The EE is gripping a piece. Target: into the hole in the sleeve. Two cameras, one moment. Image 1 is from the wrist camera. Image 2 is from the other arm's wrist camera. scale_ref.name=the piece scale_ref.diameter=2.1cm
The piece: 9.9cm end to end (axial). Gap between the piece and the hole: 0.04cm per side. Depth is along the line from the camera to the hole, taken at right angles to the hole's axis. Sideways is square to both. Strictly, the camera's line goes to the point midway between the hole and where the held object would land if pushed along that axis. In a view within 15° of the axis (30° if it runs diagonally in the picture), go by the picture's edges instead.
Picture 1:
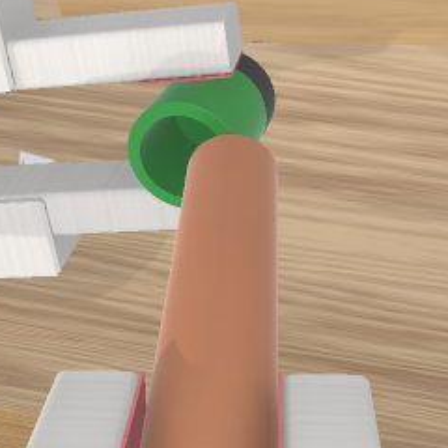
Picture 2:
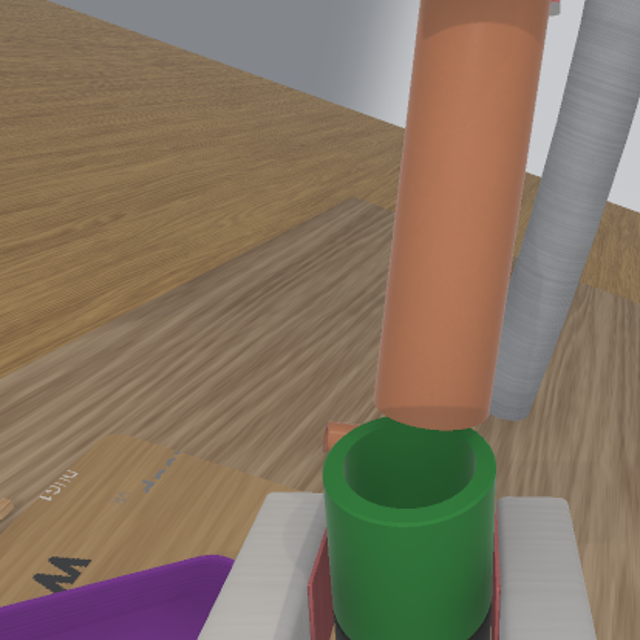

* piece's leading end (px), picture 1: (232, 173)
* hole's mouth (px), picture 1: (183, 157)
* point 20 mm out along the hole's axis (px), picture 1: (154, 198)
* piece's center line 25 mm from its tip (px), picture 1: (227, 239)
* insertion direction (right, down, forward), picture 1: [0.24, -0.39, 0.89]
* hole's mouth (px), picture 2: (410, 461)
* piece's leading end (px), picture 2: (431, 404)
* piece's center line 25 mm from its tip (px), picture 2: (449, 269)
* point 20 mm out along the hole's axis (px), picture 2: (407, 355)
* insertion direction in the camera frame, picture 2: [-0.01, 0.93, 0.37]
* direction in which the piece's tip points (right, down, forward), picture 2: [-0.13, 0.97, 0.18]
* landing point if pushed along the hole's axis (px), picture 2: (431, 417)
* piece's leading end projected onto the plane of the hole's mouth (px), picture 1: (235, 167)

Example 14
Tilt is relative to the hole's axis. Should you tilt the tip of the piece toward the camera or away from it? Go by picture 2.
away

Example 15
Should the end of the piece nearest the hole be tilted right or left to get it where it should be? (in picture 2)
right

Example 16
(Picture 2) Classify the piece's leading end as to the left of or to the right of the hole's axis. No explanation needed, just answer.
right

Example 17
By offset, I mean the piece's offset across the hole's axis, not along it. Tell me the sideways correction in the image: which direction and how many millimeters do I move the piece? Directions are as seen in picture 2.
Left, 4 mm

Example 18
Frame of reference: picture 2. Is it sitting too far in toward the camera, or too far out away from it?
Too far out away from it

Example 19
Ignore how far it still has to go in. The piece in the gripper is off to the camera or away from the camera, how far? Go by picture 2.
Away from the camera, 12 mm.
